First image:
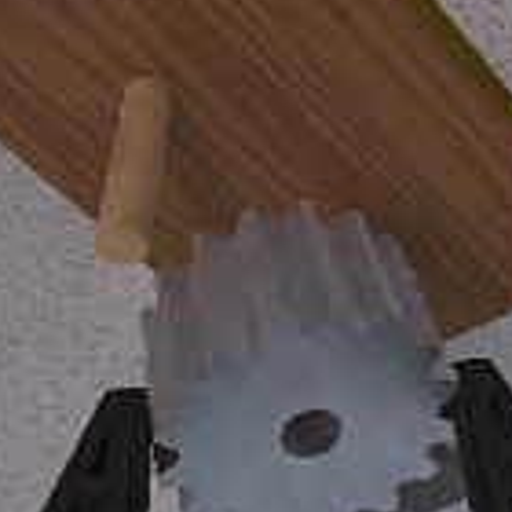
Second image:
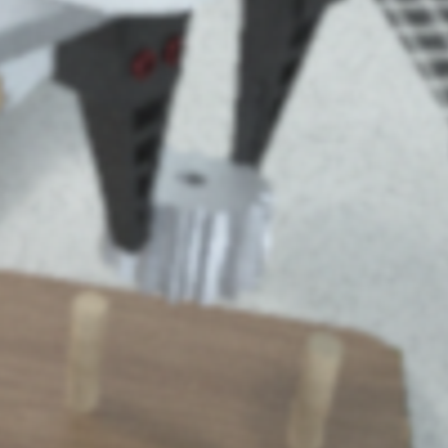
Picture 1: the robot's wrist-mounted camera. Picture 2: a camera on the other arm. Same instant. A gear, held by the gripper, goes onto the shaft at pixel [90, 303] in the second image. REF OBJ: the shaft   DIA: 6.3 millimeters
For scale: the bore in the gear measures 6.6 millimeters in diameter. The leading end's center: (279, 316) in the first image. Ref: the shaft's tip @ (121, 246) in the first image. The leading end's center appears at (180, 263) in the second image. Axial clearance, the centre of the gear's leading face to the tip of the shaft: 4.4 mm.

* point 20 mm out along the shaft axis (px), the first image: (94, 393)
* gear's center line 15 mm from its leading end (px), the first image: (305, 411)
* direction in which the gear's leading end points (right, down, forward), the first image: [-0.21, -0.44, 0.87]
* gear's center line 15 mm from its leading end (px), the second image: (189, 194)
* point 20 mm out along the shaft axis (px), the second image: (99, 224)
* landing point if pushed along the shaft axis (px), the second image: (177, 280)
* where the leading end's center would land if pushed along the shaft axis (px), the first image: (280, 287)
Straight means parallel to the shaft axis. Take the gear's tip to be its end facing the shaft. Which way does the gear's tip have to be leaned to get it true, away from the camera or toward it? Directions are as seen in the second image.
Away
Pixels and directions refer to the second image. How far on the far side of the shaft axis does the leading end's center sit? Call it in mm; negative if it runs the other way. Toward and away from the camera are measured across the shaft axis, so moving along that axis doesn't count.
10
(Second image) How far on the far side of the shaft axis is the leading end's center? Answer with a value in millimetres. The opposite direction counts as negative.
10
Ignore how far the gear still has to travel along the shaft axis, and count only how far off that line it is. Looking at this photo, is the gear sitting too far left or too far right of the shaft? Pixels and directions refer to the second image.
It's sitting too far right.
